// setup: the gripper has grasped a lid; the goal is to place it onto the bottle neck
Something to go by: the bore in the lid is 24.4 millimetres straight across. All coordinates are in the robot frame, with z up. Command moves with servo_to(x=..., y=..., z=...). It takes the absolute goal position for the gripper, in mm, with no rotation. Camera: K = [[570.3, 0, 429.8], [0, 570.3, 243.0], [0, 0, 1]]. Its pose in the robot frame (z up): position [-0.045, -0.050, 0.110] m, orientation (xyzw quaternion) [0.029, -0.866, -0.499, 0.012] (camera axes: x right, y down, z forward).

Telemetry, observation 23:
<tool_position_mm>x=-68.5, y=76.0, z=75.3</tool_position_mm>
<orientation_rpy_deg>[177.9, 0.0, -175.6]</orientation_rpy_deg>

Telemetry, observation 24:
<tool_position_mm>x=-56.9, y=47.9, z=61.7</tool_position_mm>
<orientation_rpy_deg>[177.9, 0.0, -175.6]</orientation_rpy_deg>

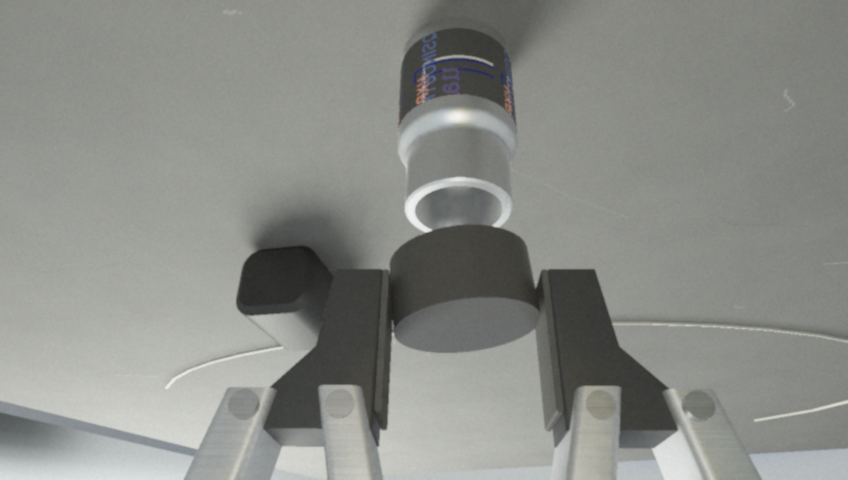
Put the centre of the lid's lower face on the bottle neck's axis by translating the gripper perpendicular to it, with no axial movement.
servo_to(x=-57.1, y=47.3, z=61.7)

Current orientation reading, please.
[177.9, 0.0, -175.6]
